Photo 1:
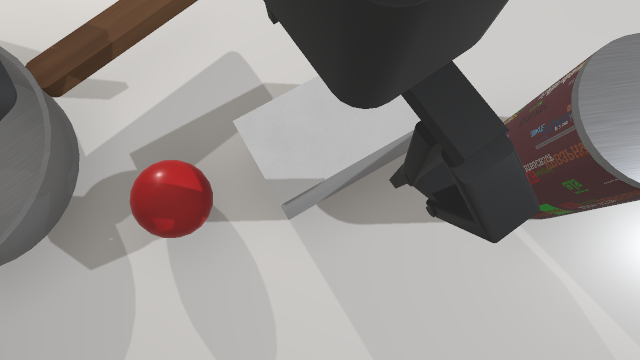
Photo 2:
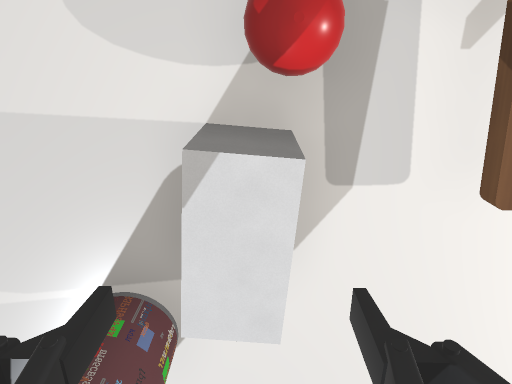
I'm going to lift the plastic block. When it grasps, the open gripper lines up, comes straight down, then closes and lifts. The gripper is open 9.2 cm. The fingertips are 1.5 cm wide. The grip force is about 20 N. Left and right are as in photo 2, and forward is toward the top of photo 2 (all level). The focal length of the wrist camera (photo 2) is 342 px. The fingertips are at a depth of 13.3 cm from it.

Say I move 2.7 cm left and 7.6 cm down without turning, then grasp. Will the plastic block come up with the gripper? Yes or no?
No

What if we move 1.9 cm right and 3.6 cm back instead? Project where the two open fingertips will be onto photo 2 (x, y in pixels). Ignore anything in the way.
(170, 371) and (387, 374)

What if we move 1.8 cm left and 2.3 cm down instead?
(95, 268) and (299, 270)

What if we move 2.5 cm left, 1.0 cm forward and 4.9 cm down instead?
(101, 224) and (280, 225)

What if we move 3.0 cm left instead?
(38, 301) and (274, 303)

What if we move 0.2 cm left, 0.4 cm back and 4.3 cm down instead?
(143, 253) and (324, 254)

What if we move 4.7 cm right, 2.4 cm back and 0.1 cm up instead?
(236, 351) and (461, 353)

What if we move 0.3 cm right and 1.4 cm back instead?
(126, 330) and (354, 332)
